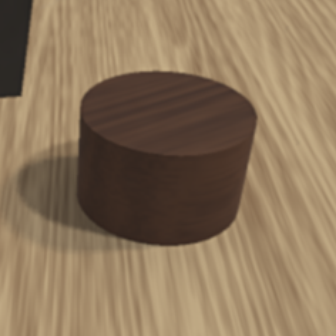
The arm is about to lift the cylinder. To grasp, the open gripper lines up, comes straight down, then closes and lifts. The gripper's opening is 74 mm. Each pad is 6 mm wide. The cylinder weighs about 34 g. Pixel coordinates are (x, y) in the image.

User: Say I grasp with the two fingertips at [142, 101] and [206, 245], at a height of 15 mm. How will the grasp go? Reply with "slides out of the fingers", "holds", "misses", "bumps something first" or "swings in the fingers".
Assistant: holds
